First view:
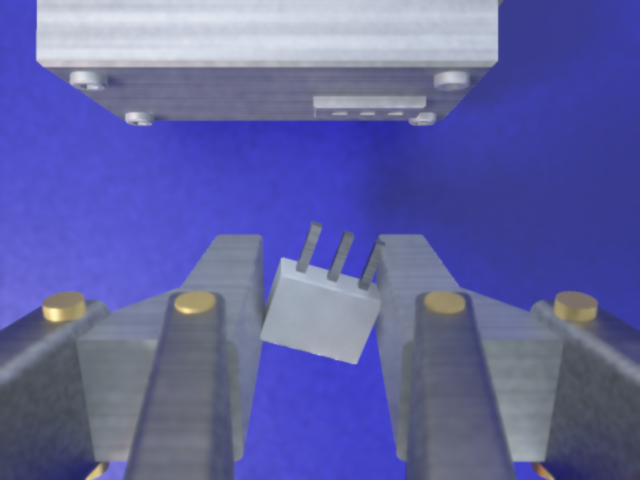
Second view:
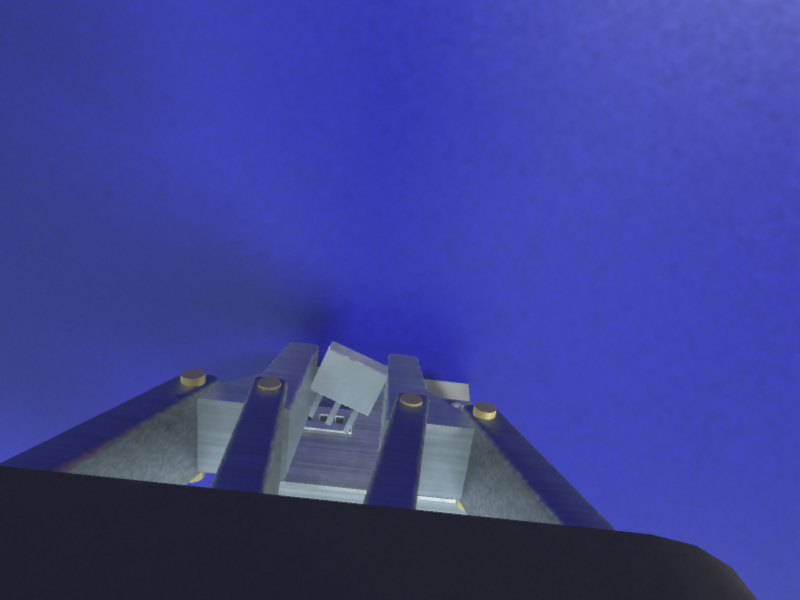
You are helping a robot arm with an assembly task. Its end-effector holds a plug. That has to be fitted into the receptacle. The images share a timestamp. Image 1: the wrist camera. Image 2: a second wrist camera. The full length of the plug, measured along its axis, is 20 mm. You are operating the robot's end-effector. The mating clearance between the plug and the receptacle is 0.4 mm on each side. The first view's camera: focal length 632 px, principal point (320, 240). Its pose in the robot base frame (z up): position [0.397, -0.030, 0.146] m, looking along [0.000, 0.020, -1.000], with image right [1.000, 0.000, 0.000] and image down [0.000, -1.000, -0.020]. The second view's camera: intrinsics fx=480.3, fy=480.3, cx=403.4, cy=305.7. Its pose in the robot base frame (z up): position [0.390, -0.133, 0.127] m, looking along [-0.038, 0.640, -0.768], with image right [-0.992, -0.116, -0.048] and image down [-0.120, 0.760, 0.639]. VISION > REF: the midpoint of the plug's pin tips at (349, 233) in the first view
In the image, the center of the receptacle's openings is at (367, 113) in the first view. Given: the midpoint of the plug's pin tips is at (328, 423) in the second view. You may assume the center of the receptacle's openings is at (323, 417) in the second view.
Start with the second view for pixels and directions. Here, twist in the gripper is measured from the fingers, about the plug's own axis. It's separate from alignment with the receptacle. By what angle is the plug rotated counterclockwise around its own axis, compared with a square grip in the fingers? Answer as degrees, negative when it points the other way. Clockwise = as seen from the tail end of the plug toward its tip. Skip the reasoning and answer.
-2.5

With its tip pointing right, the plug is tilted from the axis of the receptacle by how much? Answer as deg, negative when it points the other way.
-22.0

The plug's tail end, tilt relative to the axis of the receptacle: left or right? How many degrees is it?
right, 22.0°

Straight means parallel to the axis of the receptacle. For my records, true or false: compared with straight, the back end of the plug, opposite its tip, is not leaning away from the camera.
False

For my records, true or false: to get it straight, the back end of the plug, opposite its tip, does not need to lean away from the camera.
True

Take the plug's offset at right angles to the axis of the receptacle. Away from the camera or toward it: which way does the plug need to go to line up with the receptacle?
away

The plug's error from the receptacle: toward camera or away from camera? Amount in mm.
Toward camera, 18.1 mm.

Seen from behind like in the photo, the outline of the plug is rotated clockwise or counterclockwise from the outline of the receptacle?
clockwise

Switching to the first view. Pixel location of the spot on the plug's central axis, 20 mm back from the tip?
(307, 341)

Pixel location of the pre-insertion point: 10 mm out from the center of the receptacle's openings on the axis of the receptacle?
(367, 169)

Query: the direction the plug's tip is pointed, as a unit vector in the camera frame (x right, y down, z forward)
[0.32, -0.87, -0.38]

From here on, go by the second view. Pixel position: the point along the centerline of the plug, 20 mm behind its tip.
(359, 358)

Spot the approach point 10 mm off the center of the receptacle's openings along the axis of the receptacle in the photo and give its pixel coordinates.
(323, 397)

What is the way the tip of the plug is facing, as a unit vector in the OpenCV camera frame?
[-0.43, 0.87, 0.24]

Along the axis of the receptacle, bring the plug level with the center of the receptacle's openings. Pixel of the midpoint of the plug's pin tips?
(327, 469)

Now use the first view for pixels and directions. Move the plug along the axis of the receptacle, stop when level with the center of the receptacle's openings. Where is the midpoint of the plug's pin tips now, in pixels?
(349, 87)

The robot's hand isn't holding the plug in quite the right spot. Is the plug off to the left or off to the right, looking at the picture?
It's off to the left.

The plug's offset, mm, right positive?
-3.1 mm
